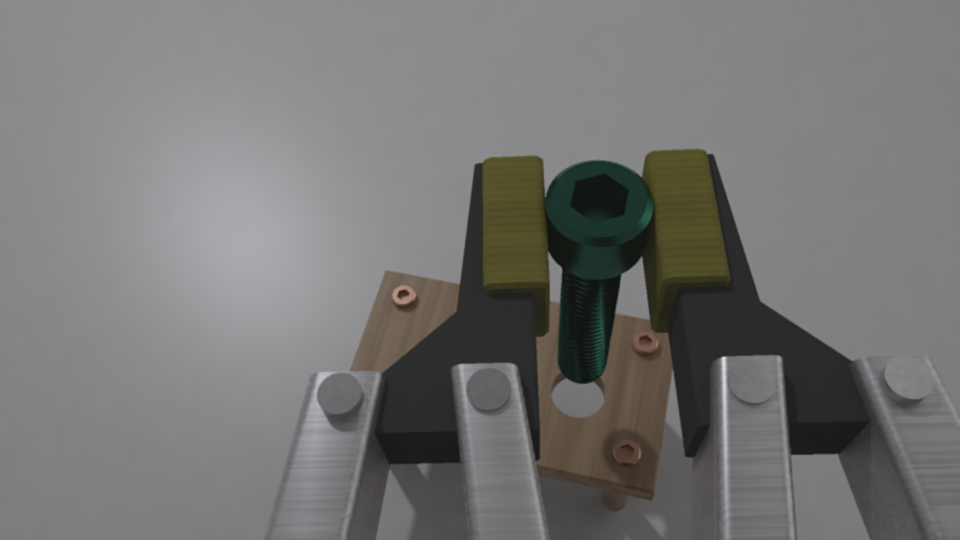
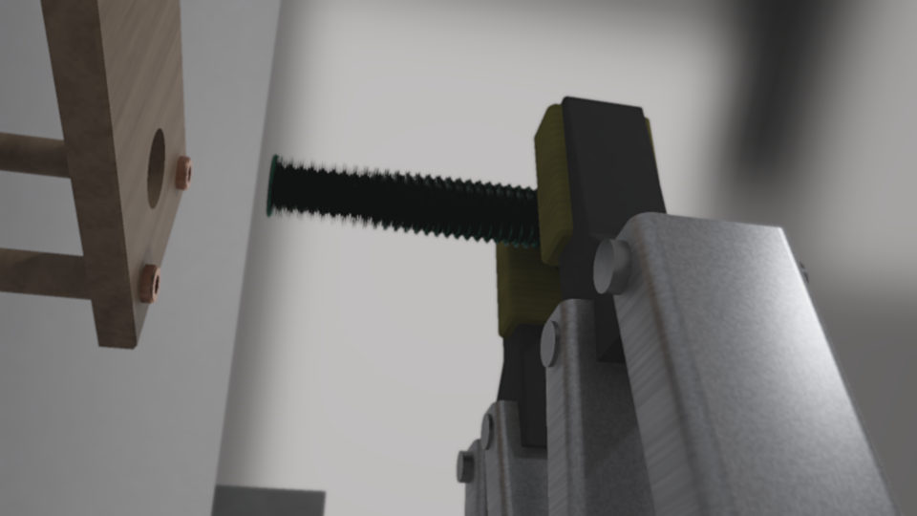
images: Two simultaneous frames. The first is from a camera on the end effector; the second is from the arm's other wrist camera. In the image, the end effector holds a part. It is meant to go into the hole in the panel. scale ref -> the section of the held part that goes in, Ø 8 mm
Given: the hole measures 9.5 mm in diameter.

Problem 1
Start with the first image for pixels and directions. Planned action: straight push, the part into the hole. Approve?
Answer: Yes. It's lined up and straight, so guide it straight in.
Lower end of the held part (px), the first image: [581, 362]
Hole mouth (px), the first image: [578, 391]
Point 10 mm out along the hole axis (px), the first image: [580, 367]
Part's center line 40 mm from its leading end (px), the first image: [597, 221]
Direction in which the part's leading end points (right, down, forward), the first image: [0.06, 0.52, 0.85]
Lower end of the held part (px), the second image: [269, 185]
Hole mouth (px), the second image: [156, 168]
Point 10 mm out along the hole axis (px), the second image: [244, 179]
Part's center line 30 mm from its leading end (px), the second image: [512, 215]
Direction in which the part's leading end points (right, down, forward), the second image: [-0.98, -0.11, -0.18]
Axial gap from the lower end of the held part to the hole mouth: 13.0 mm
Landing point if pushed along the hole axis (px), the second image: [155, 172]
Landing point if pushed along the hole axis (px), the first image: [578, 394]
